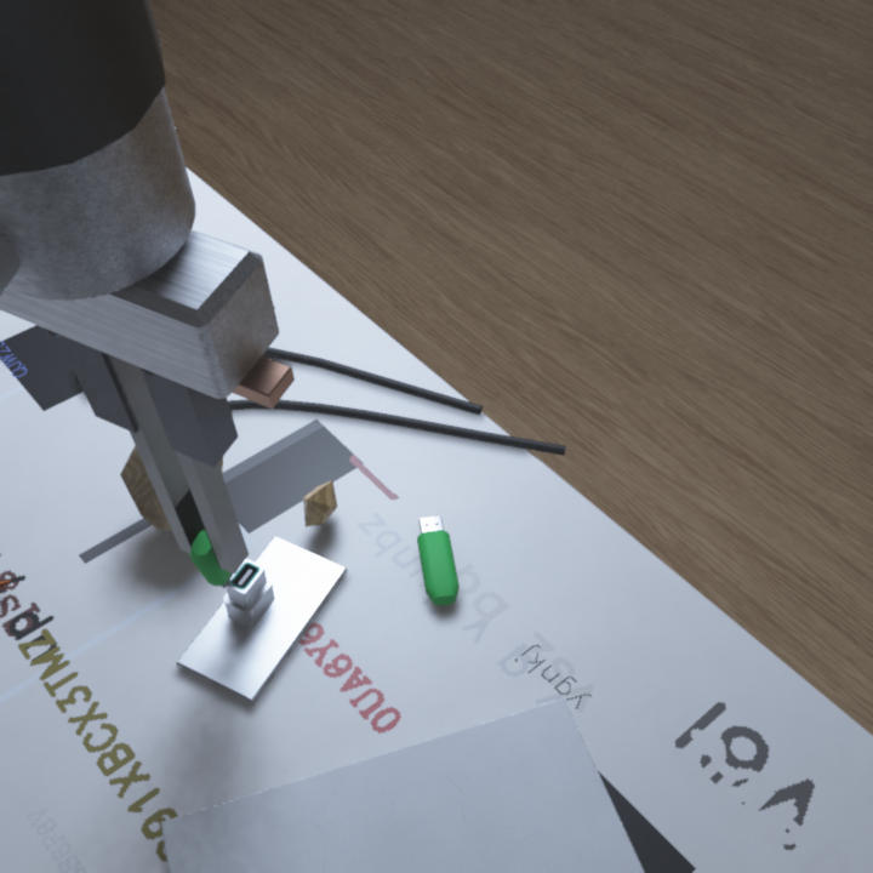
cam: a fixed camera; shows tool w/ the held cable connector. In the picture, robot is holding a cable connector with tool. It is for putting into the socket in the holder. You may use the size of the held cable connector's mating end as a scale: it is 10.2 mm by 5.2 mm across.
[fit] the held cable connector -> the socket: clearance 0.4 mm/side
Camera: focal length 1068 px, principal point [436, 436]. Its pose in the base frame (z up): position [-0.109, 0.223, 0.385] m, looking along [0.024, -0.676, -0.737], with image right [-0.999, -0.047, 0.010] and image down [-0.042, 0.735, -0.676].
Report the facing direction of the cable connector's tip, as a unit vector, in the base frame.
[0.00, -0.33, -0.94]
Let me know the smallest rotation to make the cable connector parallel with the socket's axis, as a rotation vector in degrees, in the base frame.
[19, 0, 0]
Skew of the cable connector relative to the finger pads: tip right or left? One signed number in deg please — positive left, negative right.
+8
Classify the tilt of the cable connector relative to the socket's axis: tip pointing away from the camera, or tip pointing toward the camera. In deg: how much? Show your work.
Tip at [225, 575]
30 mm back along its center line: [210, 553]
If it were straight, that would be at [215, 529]
The difference has a component of 19.2 px toward the camera
At about 2.08 px/mm, that's 19.2 / 2.08 = 9.2 mm
Its top leans asin(9.2 / 30) = 18° that way, so its tip points away from the camera
Answer: 18° away
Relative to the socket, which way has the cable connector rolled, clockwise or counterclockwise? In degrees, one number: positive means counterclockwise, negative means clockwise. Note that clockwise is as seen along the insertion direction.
0
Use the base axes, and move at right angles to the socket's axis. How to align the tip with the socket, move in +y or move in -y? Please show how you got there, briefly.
Move right ≈ 7.4 mm, along [-0.94, -0.34, 0.00]
Move away from the camera ≈ 0.1 mm, along [0.34, -0.94, 0.00]
y: 7.4 × -0.34 + 0.1 × -0.94 = -2.6 mm
Answer: -y
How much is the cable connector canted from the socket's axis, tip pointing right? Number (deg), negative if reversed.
+6
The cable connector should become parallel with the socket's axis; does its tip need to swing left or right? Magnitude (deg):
6° left
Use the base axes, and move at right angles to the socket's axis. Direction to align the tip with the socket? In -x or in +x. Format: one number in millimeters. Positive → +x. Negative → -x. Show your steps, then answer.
Move right ≈ 7.4 mm, along [-0.94, -0.34, 0.00]
Move away from the camera ≈ 0.1 mm, along [0.34, -0.94, 0.00]
x: 7.4 × -0.94 + 0.1 × 0.34 = -6.9 mm
Answer: -6.9
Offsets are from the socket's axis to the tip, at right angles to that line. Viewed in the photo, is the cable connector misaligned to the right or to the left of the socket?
Left
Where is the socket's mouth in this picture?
[245, 575]
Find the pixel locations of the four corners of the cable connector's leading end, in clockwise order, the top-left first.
[227, 561], [238, 567], [224, 589], [213, 583]
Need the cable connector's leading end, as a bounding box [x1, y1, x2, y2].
[213, 561, 238, 589]
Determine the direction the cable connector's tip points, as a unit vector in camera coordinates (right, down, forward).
[0.01, 0.40, 0.92]
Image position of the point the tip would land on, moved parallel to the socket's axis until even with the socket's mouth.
[227, 580]
